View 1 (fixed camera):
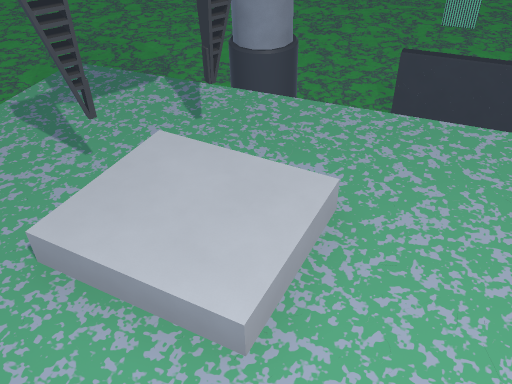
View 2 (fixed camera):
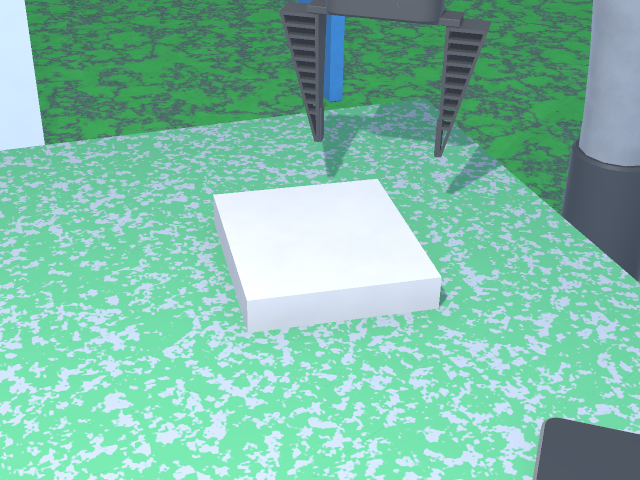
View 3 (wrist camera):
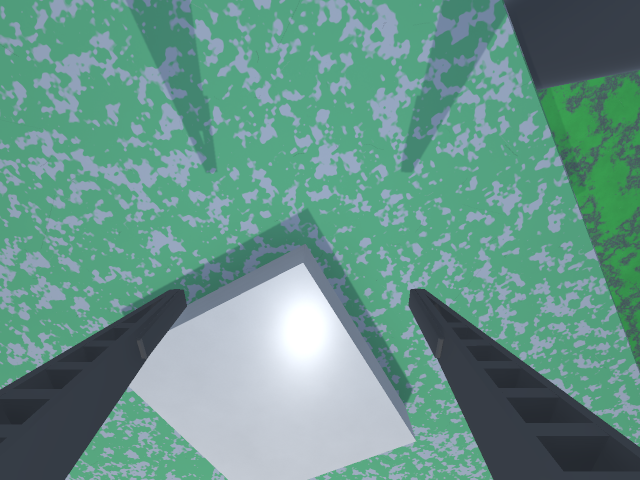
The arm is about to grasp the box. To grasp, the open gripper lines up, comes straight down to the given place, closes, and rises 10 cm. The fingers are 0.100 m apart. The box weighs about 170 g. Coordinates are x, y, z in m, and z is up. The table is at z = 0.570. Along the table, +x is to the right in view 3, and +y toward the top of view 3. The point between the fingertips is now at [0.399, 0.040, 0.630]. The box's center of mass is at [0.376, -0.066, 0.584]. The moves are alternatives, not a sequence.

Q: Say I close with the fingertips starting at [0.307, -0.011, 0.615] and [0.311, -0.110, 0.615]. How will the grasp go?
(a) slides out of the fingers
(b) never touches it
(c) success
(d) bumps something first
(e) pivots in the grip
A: b

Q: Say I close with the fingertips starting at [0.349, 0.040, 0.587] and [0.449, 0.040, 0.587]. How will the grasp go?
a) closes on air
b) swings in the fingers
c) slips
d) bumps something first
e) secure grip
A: c
